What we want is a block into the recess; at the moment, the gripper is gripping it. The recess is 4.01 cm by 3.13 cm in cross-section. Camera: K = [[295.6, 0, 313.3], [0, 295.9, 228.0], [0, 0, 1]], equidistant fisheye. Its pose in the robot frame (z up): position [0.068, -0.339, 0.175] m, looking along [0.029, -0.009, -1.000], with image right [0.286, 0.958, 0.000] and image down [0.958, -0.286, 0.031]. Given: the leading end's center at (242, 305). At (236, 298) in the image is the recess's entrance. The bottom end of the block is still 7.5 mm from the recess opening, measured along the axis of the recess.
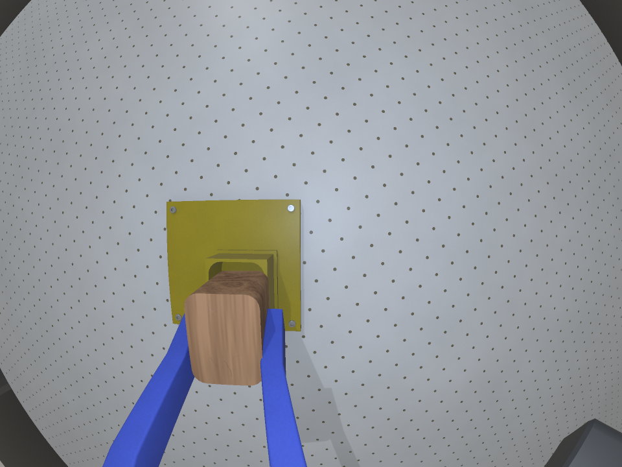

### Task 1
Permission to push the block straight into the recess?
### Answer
Not yet. Tilt the block's back end 5 degrees left, pivoting on its leading end. Move the block 5.0 mm left and 1.5 mm up in the image. Then push it straight in.

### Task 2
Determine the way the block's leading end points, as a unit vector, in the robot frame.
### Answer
[-0.02, -0.09, -1.00]

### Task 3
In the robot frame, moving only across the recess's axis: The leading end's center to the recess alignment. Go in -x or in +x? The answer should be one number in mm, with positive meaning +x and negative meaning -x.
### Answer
-2.9

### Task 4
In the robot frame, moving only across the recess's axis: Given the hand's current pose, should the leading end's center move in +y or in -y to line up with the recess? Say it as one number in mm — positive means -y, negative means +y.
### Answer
4.3

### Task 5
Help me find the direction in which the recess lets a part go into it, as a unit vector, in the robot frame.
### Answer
[0.00, 0.00, -1.00]

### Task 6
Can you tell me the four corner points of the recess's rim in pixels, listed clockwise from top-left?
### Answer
(207, 261), (264, 262), (266, 334), (212, 330)

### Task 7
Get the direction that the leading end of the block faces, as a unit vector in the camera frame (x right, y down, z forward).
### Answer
[-0.09, -0.03, 1.00]

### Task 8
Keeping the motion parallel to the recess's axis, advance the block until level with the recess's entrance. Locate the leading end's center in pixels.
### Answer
(245, 301)
